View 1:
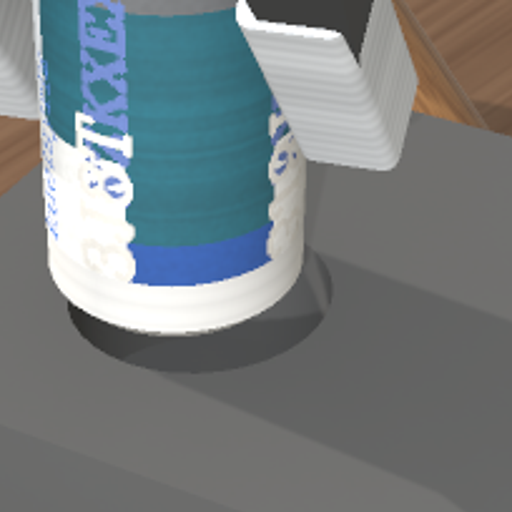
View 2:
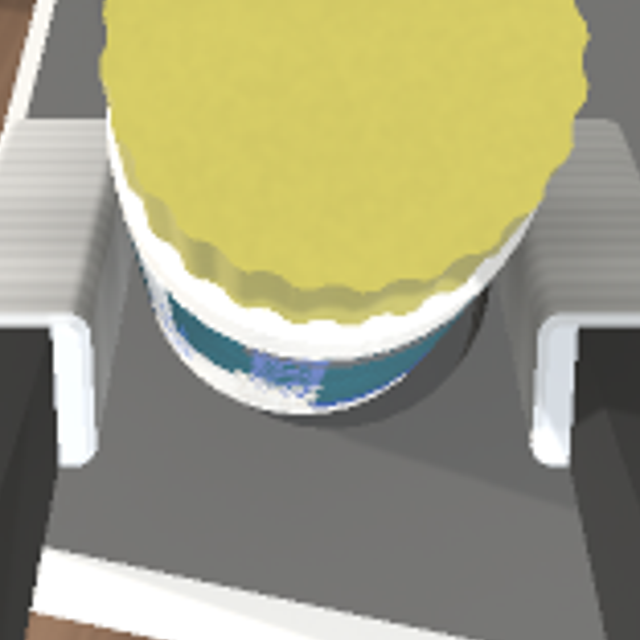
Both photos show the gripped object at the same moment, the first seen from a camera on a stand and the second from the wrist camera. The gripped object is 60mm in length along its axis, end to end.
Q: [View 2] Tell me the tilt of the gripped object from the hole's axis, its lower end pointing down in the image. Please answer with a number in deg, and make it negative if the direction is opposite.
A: 0

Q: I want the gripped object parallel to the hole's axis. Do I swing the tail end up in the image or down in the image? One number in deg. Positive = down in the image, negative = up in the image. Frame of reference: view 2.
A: 0

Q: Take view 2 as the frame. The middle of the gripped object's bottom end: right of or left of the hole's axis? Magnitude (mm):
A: Left, 2.4 mm

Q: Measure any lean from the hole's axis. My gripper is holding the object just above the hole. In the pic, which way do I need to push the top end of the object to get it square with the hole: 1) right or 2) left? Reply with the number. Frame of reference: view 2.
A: 2

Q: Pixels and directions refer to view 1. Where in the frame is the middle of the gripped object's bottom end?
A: (176, 272)

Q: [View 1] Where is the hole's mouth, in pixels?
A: (199, 291)

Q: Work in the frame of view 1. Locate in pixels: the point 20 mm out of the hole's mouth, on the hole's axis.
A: (190, 111)

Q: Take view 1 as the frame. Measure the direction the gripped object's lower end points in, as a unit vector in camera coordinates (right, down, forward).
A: [0.02, 0.72, 0.69]

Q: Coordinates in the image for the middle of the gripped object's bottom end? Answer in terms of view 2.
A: (300, 260)

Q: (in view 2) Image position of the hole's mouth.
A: (330, 265)

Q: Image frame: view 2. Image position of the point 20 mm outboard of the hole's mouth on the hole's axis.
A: (334, 219)

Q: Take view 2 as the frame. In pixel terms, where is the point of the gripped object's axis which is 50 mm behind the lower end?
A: (334, 102)

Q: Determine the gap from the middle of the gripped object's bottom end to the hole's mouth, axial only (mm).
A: 1.7 mm

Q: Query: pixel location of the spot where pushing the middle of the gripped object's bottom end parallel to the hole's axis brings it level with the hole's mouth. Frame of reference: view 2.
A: (300, 264)

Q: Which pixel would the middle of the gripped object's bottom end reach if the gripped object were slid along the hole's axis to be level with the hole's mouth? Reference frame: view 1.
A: (176, 287)

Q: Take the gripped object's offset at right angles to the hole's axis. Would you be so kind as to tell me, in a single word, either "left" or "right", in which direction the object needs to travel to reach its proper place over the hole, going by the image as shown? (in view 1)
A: right

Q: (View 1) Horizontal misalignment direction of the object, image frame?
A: left
